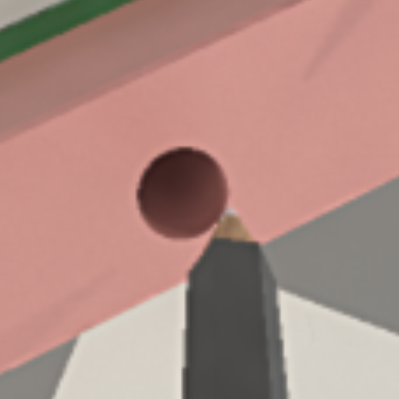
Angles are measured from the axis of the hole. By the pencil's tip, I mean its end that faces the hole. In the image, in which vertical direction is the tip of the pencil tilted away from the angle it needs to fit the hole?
Up

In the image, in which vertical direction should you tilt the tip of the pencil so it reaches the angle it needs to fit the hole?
Down

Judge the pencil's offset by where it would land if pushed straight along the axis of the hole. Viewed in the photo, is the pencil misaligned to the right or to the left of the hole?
Right

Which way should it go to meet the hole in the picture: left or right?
Left

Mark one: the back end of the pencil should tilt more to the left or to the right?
right

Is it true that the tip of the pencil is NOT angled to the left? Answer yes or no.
yes

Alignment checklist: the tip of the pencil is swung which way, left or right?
right
